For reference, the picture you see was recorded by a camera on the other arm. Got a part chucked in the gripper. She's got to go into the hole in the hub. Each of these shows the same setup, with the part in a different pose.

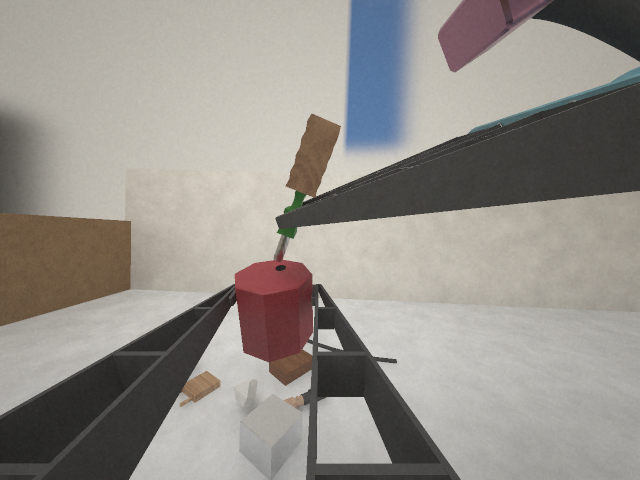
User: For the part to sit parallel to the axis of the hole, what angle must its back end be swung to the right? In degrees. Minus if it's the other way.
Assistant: -21
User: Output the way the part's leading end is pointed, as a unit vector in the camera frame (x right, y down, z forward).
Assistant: [-0.36, 0.91, 0.22]

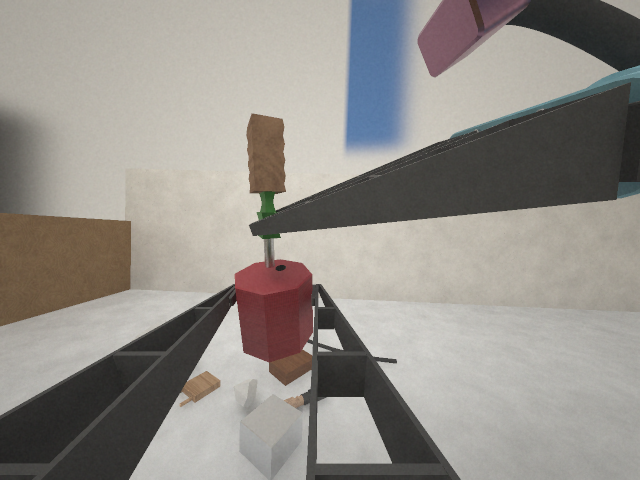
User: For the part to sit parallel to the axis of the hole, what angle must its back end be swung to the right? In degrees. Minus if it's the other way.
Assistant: -2
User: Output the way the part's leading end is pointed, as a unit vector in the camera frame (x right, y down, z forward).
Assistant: [0.00, 0.99, 0.15]

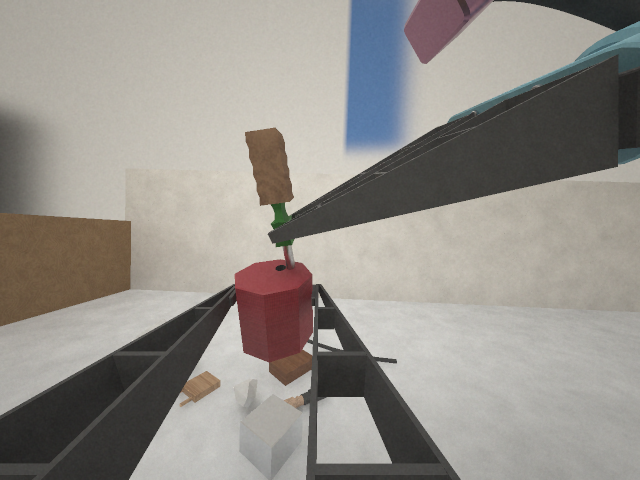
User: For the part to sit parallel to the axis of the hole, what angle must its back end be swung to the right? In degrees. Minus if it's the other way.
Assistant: 8
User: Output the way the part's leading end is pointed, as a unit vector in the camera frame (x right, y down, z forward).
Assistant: [0.13, 0.94, 0.30]

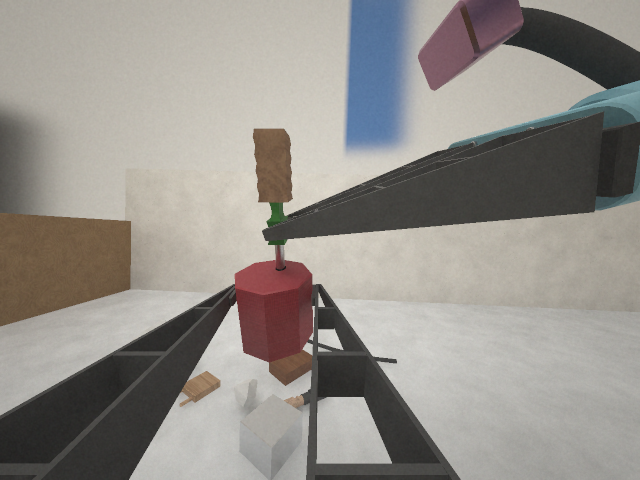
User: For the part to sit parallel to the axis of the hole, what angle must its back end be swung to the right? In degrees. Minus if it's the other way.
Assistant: 0
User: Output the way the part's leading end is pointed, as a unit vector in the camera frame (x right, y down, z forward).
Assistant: [0.00, 0.96, 0.28]

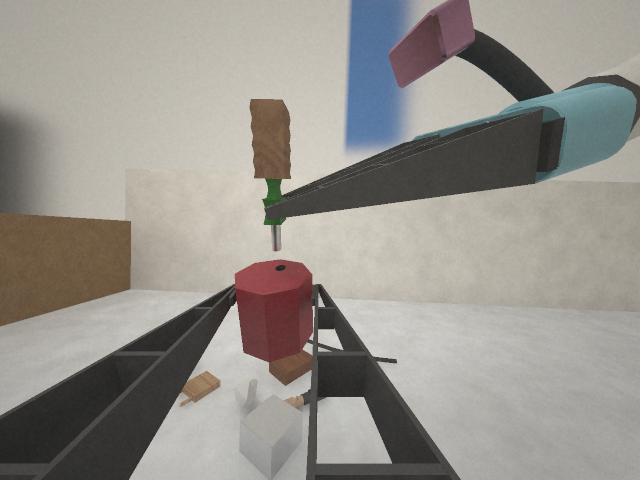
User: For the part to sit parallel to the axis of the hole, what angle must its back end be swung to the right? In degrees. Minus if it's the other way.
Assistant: -1
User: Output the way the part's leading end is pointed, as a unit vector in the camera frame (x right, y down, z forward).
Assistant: [-0.02, 0.96, 0.28]

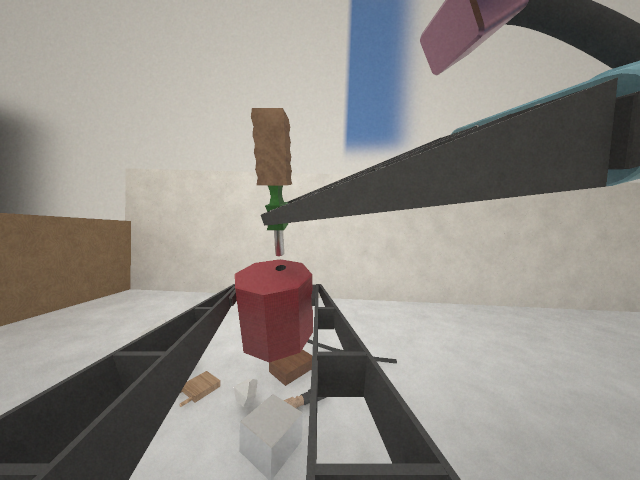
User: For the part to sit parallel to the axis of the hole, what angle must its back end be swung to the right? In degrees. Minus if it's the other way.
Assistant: 0
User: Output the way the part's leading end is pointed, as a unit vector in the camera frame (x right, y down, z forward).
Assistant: [0.00, 0.96, 0.28]

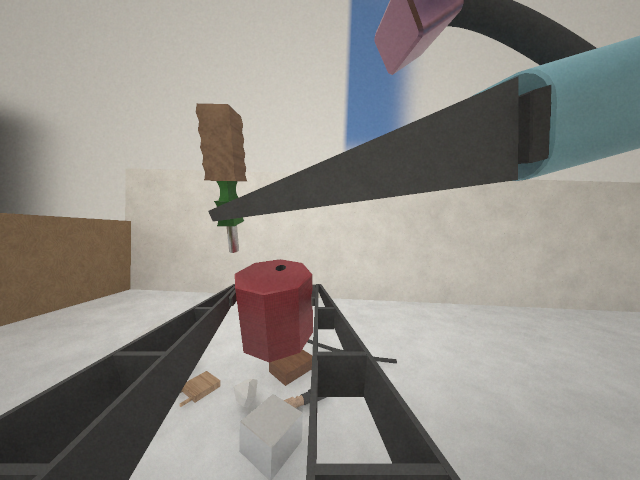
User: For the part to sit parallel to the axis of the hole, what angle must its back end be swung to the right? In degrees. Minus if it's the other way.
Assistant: -1
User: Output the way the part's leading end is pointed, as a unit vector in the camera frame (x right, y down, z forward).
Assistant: [-0.02, 0.97, 0.26]

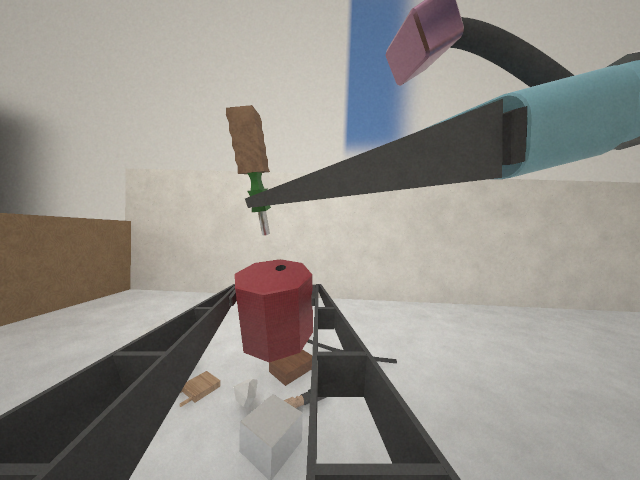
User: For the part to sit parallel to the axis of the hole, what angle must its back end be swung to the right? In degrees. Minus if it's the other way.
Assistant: 6
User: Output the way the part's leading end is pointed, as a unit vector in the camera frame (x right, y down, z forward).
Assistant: [0.10, 0.95, 0.28]
